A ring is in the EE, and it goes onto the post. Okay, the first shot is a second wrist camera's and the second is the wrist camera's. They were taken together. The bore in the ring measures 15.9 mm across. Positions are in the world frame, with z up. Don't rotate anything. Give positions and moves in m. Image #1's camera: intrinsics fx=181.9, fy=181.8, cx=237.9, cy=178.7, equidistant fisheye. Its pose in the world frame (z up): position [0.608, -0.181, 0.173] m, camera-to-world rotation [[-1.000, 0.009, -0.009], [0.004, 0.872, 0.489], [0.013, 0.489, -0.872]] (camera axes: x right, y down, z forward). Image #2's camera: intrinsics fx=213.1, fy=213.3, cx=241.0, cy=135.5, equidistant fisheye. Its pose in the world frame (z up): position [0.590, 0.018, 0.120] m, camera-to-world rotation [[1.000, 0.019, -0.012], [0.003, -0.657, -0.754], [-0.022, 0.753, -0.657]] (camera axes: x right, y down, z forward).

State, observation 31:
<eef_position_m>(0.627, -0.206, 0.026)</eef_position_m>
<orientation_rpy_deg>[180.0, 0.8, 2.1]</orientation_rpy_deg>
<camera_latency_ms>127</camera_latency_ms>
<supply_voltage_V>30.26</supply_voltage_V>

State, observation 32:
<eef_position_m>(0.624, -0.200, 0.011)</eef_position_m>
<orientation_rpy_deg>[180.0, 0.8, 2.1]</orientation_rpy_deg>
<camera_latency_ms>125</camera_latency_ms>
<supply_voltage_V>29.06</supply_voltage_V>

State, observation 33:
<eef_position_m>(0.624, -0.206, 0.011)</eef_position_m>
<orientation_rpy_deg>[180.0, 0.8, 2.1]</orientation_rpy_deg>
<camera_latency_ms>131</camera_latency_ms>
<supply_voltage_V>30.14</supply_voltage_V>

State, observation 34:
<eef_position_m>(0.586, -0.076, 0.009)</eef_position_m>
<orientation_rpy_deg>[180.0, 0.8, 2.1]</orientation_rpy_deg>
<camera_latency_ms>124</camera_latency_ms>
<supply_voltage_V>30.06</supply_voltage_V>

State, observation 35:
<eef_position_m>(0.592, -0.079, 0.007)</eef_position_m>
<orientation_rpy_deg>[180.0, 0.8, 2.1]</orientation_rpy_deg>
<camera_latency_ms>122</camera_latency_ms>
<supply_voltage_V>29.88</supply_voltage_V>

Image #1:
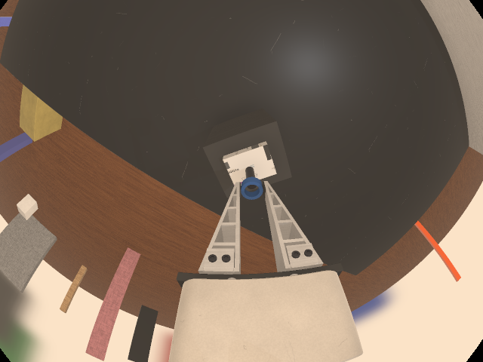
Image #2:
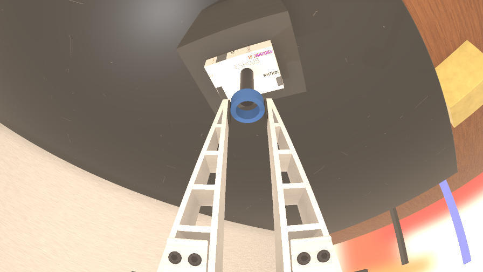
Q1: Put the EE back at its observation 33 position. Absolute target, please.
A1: (0.624, -0.206, 0.011)
